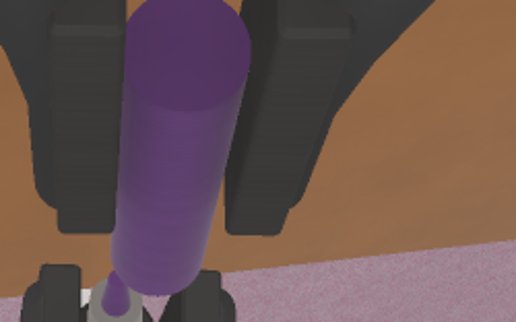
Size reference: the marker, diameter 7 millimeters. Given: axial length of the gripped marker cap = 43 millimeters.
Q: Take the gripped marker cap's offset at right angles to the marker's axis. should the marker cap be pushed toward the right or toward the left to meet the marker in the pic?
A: toward the left
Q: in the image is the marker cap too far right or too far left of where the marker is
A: too far right
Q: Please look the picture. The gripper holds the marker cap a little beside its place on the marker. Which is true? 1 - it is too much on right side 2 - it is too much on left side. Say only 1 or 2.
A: 1
